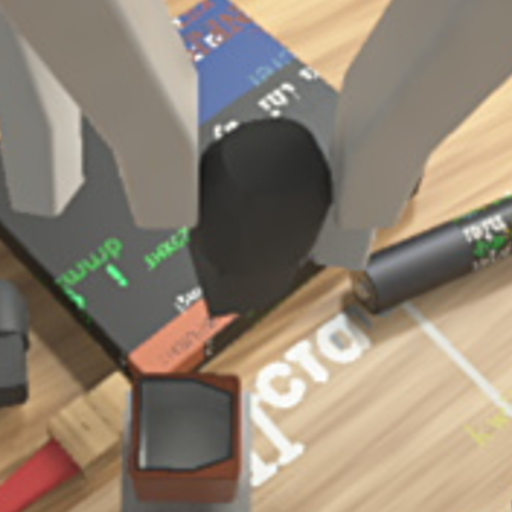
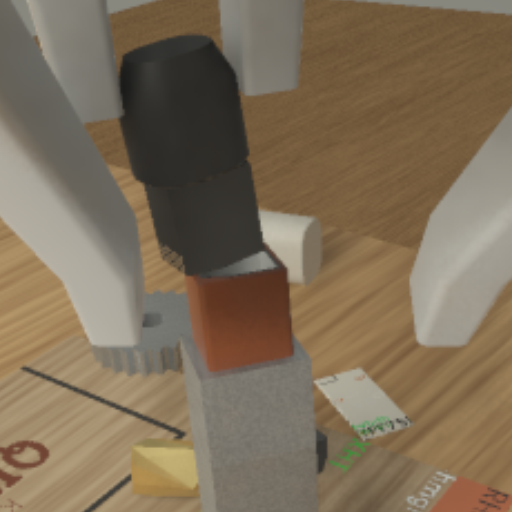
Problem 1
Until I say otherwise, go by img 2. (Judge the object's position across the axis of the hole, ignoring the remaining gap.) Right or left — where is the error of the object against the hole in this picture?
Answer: Left
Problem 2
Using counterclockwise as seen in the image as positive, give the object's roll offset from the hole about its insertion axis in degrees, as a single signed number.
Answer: 16
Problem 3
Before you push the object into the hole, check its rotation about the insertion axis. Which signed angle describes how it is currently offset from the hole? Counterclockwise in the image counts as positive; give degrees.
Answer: +16°
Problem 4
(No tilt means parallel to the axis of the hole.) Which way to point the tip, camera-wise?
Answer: Toward the camera.
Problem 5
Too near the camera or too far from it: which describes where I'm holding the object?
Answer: Too near the camera.
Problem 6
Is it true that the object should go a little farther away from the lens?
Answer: Yes
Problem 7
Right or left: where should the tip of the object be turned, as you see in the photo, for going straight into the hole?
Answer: left
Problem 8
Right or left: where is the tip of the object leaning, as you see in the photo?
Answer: right
